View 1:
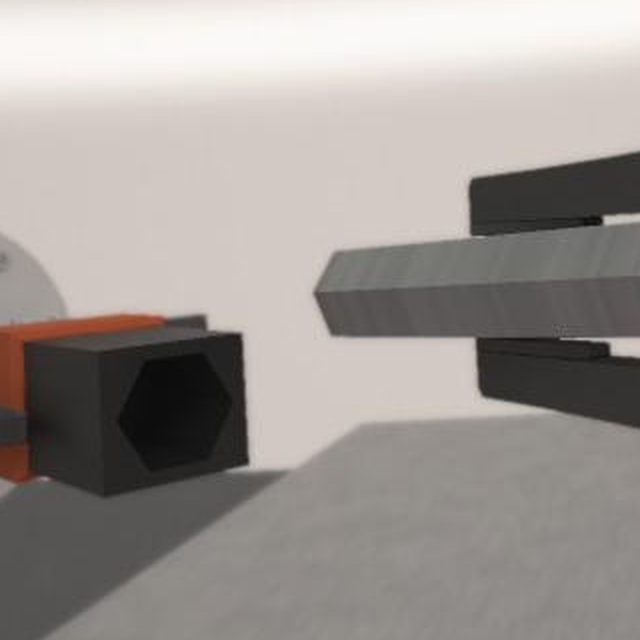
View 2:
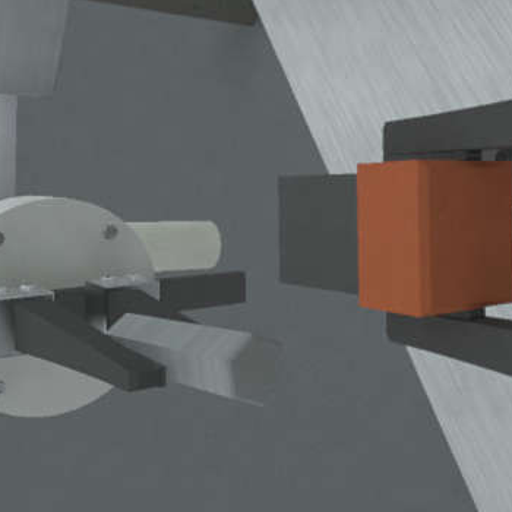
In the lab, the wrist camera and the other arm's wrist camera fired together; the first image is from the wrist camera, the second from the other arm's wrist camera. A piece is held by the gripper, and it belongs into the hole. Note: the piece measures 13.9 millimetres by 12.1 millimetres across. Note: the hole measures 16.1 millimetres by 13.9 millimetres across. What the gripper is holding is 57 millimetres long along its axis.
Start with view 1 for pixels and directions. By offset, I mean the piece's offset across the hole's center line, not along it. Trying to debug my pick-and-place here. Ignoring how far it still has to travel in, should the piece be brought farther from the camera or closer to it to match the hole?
Closer
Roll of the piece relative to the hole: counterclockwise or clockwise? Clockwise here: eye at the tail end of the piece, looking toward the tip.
clockwise
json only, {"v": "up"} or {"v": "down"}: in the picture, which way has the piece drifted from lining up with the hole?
{"v": "up"}
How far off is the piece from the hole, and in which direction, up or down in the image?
17.3 mm up
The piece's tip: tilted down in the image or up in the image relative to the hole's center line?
down
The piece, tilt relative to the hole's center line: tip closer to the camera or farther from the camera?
closer
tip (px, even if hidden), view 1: [349, 295]
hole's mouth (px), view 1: [177, 411]
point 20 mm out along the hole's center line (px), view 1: [258, 426]
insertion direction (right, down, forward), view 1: [-0.68, 0.07, 0.73]
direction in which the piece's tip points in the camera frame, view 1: [-0.70, 0.11, 0.70]
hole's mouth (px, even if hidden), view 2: [317, 227]
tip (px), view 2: [258, 370]
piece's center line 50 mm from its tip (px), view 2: [142, 343]
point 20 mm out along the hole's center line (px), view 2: [264, 224]
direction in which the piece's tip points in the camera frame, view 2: [0.64, -0.08, -0.77]
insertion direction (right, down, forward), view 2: [0.61, -0.04, -0.79]
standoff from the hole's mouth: 2.2 mm
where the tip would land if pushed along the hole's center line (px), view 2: [264, 372]
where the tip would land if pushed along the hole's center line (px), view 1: [341, 294]
